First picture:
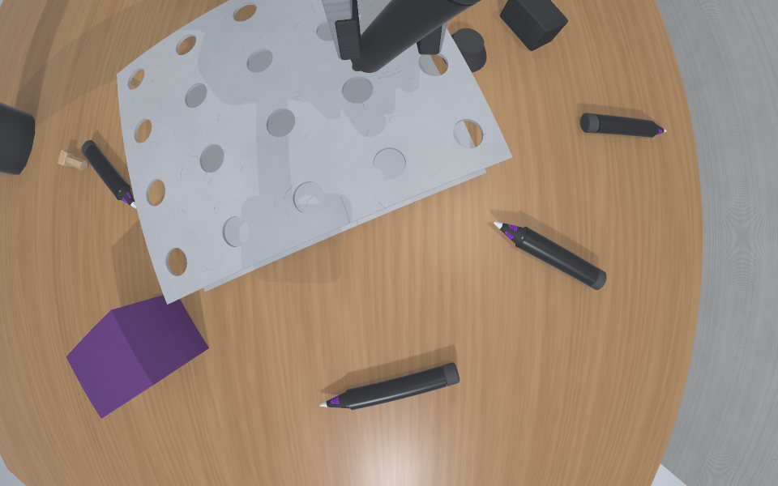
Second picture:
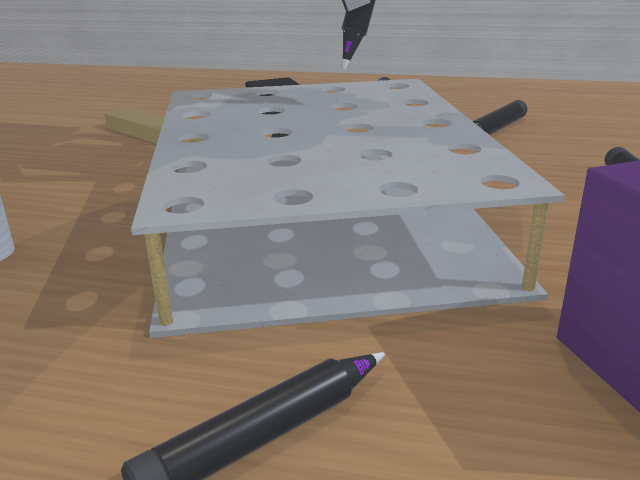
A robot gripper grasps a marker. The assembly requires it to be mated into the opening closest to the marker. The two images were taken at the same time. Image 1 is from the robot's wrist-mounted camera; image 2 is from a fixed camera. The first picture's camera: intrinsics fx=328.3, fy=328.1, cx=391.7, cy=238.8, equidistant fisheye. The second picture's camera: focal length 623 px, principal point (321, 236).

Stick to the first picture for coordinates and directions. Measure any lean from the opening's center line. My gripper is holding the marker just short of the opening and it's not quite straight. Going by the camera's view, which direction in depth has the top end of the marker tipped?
Toward the camera
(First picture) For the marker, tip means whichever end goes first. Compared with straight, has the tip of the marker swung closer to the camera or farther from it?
farther
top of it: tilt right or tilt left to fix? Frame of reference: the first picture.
left
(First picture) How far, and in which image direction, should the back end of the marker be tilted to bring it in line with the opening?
18° to the left
